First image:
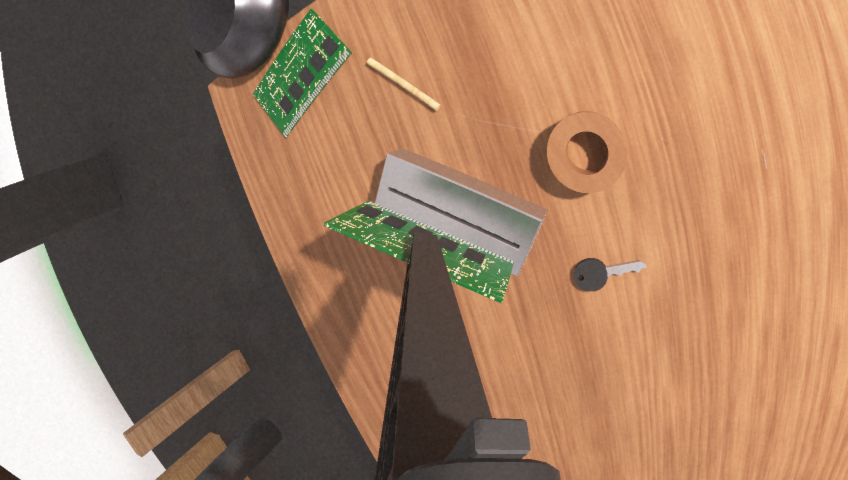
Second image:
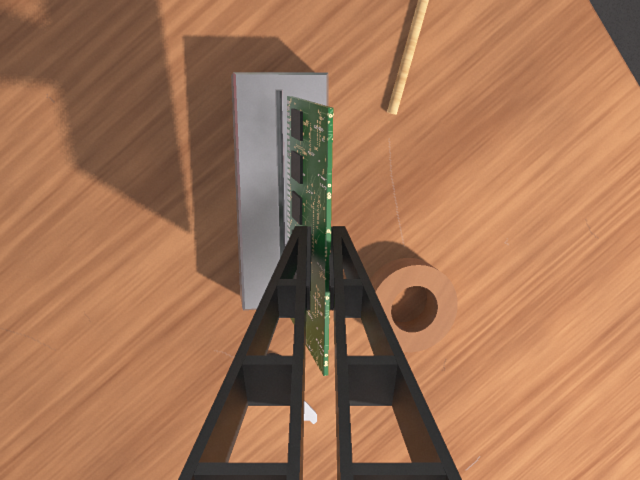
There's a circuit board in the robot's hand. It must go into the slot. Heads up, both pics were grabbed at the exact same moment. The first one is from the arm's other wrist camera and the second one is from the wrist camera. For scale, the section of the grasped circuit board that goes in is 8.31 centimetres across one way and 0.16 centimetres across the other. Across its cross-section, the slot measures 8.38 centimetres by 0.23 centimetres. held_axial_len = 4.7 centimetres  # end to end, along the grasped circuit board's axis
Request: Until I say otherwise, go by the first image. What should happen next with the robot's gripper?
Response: Tilt the circuit board's rear end 7 deg to the left and 4 deg toward the bottom of the picture, pivoting on its leading end. Move the circuit board 2.1 mm to the left and 0.6 mm toward the top of the picture. Then push it straight in.
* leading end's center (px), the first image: (439, 231)
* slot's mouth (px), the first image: (451, 216)
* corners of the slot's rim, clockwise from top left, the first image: (390, 187), (517, 244), (516, 248), (389, 191)
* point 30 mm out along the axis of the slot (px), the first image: (430, 233)
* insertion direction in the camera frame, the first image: [0.41, -0.36, 0.84]
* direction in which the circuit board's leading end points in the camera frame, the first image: [0.30, -0.30, 0.90]
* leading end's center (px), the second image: (289, 211)
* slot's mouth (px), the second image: (281, 196)
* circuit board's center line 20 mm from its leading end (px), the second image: (303, 226)
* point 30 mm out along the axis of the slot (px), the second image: (291, 208)
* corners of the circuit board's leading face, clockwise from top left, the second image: (286, 101), (291, 101), (291, 309), (287, 309)
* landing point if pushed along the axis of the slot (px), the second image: (281, 202)
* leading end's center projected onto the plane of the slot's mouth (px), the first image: (454, 218)
